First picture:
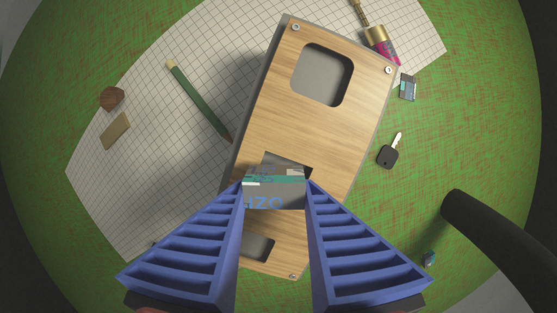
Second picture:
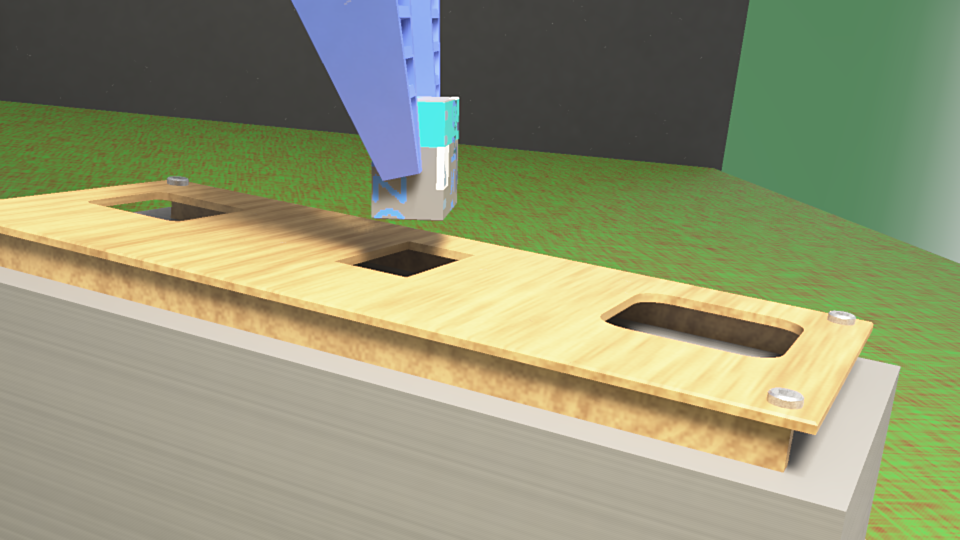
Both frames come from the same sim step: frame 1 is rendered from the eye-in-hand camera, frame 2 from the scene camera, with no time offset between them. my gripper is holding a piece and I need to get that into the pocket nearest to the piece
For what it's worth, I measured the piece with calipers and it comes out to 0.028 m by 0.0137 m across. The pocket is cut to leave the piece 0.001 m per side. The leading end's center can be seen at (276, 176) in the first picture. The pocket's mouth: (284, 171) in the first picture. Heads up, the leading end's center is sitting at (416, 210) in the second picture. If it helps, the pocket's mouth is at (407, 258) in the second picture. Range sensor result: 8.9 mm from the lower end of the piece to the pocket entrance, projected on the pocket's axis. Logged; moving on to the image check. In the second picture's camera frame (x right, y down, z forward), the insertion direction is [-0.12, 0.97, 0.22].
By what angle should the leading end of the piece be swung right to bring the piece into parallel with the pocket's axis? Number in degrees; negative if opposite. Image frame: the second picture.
-5
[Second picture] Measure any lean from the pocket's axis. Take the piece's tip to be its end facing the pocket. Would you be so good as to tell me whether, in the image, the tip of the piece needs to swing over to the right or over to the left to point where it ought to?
It needs to swing 5° over to the left.
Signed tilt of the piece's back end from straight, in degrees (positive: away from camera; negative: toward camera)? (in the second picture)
+3°
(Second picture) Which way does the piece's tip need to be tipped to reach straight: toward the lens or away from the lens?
Away from the lens, by 3°.
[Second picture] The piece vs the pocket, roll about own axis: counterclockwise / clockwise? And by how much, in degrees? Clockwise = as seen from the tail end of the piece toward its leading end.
21 deg counterclockwise
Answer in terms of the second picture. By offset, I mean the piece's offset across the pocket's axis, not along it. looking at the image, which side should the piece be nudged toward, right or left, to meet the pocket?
left
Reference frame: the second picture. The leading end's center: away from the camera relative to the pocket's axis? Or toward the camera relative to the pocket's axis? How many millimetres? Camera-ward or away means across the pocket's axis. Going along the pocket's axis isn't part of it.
4.8 mm away
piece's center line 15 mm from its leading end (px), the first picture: (274, 189)
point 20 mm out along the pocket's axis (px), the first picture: (285, 183)
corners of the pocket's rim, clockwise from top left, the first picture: (265, 150), (313, 168), (303, 191), (256, 175)
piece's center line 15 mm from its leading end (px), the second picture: (417, 136)
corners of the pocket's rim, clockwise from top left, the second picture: (333, 261), (409, 241), (475, 255), (406, 277)
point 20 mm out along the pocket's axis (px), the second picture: (418, 159)
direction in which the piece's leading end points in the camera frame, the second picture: [-0.03, 0.98, 0.18]
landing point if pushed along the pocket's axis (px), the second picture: (412, 253)
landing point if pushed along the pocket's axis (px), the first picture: (276, 171)
